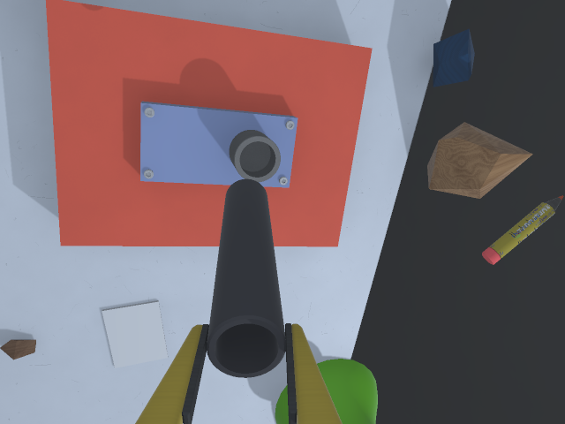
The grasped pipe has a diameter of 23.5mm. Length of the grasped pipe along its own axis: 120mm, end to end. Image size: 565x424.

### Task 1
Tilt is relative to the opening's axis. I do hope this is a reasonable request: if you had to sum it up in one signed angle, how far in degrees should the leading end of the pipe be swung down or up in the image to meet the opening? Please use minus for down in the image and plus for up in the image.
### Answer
-3°
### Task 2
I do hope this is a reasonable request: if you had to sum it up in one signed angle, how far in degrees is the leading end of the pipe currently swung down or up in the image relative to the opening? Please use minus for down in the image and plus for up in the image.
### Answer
+3°
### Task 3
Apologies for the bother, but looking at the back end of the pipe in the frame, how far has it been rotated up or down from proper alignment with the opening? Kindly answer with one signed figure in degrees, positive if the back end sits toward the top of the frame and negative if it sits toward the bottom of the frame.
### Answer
-3°
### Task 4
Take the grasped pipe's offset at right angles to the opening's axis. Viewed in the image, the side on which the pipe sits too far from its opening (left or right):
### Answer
Left
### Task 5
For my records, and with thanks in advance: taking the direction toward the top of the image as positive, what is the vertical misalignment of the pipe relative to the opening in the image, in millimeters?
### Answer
-9.9 mm
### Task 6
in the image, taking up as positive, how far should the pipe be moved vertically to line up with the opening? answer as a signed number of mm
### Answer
+9.9 mm
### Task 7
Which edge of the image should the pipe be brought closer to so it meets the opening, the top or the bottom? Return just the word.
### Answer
top
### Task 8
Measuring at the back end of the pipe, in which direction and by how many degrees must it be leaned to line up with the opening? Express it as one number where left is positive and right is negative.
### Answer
-10°
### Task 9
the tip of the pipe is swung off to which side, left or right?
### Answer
right
